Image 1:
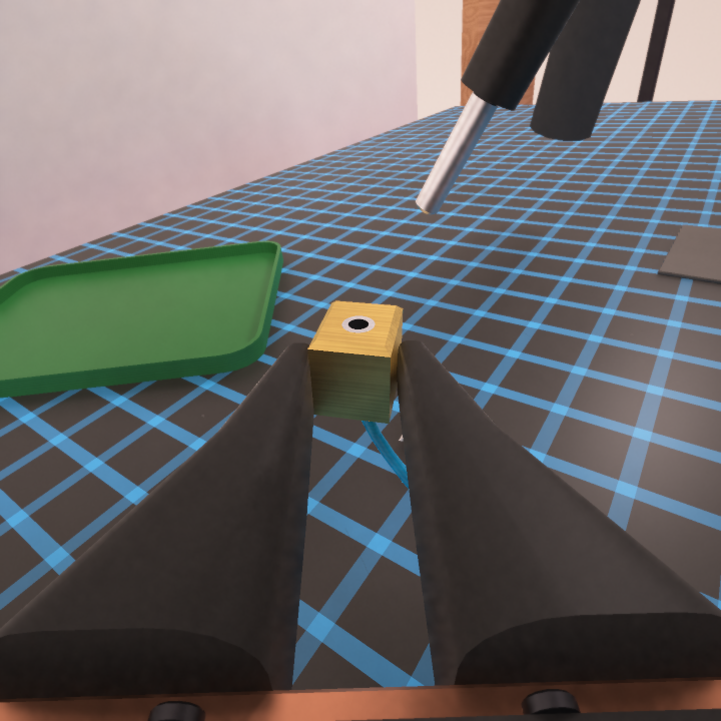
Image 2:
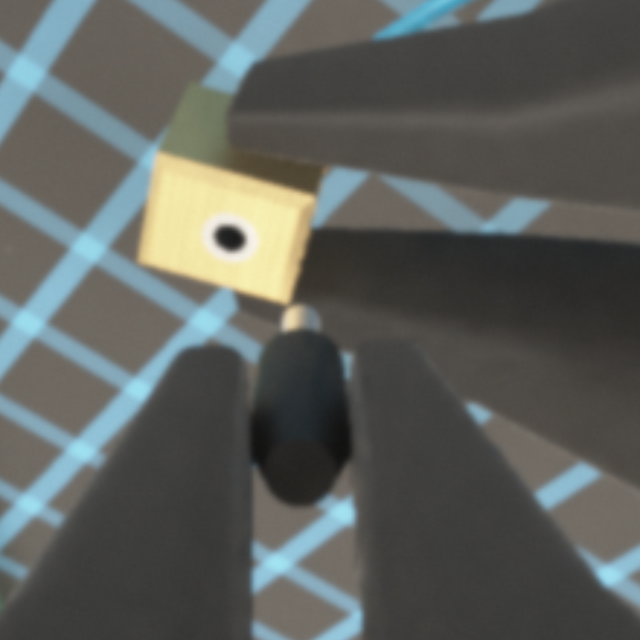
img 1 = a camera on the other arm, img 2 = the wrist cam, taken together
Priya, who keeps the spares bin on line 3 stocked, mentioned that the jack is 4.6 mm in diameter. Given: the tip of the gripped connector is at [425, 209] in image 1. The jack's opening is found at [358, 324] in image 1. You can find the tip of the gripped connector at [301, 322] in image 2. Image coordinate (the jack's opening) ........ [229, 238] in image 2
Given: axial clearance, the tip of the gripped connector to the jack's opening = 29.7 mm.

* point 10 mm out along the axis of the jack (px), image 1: [357, 283]
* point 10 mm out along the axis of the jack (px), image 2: [212, 283]
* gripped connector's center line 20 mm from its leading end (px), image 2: [300, 377]
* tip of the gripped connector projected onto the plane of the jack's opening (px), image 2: [343, 174]
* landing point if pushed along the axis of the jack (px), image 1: [415, 360]
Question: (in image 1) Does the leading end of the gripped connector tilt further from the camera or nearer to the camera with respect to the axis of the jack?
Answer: further
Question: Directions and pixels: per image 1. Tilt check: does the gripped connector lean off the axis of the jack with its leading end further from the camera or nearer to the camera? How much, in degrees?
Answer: 8.2° further
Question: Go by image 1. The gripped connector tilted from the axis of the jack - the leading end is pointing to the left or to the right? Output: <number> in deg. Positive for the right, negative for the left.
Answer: -24.0
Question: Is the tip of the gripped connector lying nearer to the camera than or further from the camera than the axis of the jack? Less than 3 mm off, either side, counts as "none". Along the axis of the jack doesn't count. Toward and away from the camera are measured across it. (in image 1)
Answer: nearer
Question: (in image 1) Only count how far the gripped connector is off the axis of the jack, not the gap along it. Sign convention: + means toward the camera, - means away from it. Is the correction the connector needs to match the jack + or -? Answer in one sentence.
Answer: The correction is -.
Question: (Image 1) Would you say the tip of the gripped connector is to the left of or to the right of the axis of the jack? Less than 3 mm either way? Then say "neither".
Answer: right
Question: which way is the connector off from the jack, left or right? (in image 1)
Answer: right
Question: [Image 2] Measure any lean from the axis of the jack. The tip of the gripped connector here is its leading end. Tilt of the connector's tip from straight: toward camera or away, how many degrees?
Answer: Away, 25.2°
